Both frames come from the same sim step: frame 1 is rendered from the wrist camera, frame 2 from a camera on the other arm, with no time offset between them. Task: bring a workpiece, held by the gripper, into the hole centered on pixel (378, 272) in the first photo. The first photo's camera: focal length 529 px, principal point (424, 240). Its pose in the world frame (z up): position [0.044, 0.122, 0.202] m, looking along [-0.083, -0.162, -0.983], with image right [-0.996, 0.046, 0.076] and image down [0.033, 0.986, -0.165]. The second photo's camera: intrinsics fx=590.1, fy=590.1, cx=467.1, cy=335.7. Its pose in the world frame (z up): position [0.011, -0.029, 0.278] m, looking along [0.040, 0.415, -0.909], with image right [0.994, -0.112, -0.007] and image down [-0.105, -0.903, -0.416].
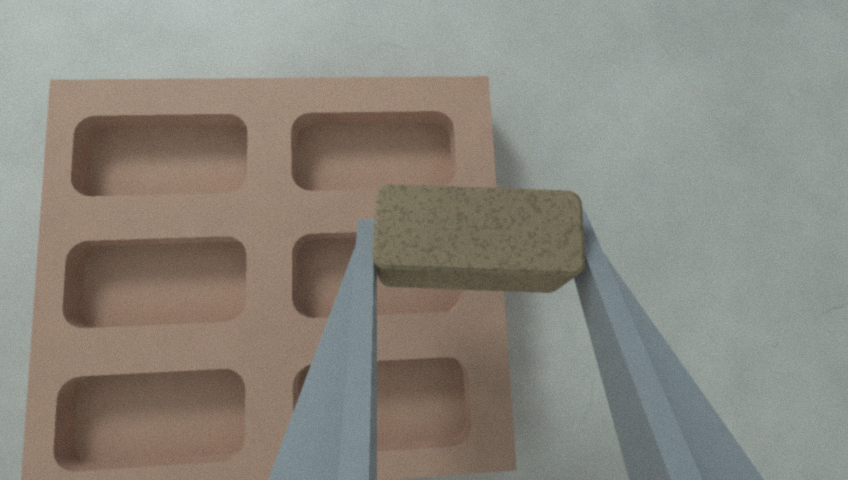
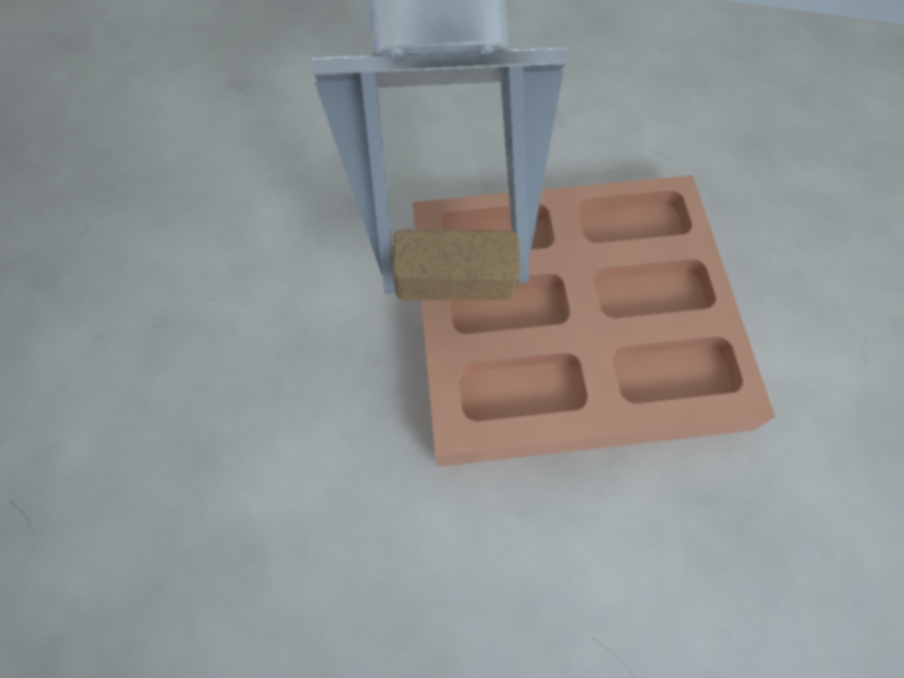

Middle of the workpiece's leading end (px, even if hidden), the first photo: (469, 252)
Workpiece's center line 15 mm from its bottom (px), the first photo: (475, 238)
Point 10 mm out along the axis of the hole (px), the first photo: (378, 269)
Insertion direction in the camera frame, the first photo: [-0.08, 0.17, 0.98]
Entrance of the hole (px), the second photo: (509, 303)
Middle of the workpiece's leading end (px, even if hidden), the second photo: (454, 277)
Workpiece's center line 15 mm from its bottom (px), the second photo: (455, 263)
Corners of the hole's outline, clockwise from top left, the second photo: (447, 283), (562, 272), (572, 322), (453, 335)
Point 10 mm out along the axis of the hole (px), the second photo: (510, 293)
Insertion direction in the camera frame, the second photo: [0.01, 0.42, 0.91]
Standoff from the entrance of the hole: 31.7 mm
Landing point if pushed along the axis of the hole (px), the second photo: (456, 310)
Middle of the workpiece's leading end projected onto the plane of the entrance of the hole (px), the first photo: (454, 265)
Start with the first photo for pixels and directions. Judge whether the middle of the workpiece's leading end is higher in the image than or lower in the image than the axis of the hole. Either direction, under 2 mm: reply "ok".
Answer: Higher
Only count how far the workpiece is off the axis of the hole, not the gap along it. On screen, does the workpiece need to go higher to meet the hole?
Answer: No
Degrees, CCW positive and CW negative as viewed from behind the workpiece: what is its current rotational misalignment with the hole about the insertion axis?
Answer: -5°
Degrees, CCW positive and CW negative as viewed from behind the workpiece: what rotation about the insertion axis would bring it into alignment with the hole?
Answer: 5°
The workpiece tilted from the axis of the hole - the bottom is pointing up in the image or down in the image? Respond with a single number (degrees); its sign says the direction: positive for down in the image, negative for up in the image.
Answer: +6
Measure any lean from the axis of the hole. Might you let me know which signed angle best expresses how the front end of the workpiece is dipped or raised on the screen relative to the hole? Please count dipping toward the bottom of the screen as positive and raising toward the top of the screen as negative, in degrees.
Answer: +6°
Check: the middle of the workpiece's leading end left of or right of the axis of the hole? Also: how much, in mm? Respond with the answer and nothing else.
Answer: 26.1 mm right
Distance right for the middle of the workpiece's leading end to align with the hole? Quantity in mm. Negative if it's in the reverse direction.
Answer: -26.1
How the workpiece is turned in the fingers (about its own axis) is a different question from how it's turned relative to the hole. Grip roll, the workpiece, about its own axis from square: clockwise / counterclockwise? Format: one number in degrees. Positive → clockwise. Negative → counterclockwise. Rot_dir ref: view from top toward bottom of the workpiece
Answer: +5
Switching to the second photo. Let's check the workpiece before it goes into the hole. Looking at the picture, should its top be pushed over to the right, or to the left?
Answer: Left
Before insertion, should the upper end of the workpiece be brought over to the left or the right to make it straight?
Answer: left
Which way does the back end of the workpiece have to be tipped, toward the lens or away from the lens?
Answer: Away from the lens
